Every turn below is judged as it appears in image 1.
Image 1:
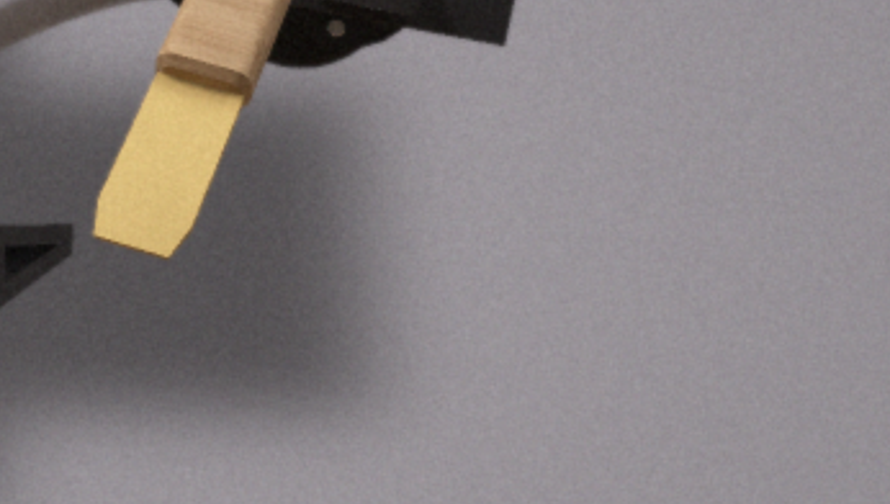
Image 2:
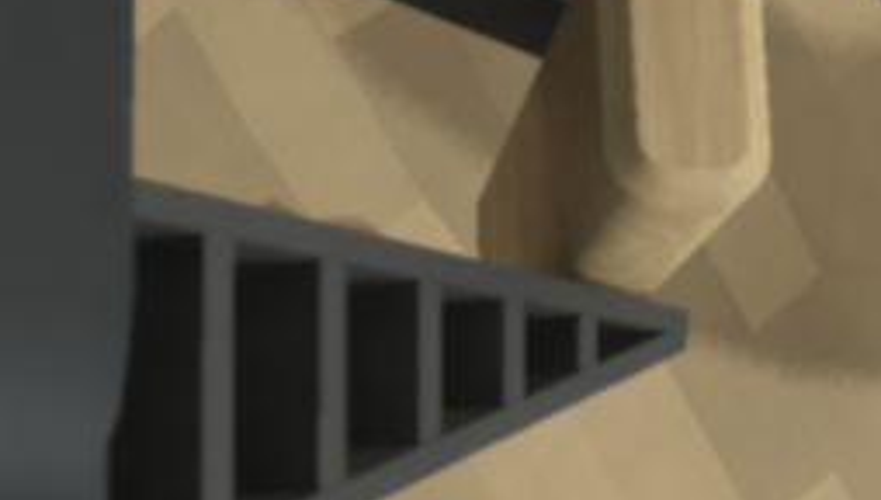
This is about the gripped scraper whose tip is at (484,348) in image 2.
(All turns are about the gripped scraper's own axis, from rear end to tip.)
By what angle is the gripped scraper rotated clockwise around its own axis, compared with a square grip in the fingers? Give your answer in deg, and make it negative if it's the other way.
2
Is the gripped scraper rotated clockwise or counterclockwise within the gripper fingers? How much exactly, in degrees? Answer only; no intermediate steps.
clockwise, 2°
